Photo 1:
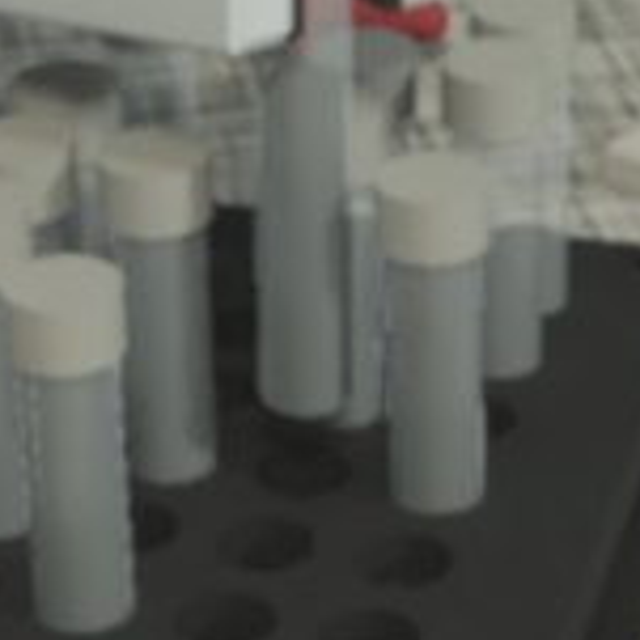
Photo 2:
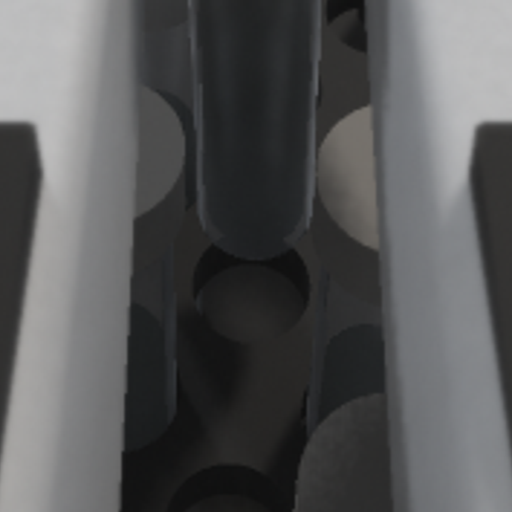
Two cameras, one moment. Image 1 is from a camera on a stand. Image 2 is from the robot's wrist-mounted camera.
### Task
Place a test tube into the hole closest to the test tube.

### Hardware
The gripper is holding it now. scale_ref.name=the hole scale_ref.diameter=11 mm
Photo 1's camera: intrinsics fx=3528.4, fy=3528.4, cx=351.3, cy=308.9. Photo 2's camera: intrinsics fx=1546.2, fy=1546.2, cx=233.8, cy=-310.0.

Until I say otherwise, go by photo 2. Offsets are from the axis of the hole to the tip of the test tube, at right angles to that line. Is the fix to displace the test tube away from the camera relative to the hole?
No

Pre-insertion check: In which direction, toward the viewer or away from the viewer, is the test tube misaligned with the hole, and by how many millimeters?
Away from the viewer, 1 mm

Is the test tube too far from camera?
Yes
